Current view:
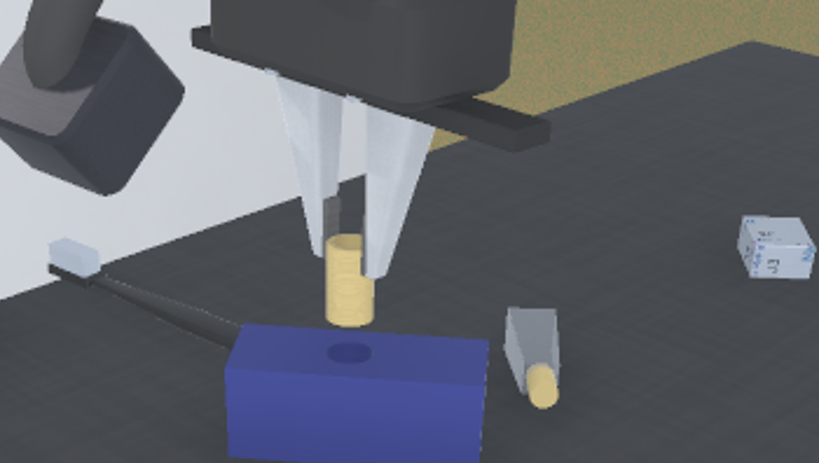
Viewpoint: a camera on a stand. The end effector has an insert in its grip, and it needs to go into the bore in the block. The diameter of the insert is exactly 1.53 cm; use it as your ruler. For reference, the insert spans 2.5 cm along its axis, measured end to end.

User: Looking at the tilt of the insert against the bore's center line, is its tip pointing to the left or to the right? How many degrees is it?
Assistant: 0°
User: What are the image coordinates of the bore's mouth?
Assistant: [349, 352]
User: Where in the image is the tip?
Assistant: [349, 316]
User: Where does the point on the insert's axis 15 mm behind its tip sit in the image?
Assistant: [350, 272]
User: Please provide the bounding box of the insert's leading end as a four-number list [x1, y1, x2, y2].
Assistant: [326, 307, 373, 326]
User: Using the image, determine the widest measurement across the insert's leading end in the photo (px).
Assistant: 47
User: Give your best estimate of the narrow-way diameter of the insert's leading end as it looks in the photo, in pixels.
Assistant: 19
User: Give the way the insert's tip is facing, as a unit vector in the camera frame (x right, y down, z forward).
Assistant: [-0.01, 0.83, 0.56]
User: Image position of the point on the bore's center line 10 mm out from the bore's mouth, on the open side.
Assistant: [349, 325]
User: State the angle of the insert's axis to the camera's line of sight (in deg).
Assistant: 66
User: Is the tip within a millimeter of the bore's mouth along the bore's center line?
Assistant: No
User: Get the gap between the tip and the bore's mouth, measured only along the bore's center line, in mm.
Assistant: 13
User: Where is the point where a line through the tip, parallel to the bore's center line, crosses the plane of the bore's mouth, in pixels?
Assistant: [349, 352]
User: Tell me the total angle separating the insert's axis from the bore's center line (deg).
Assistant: 2
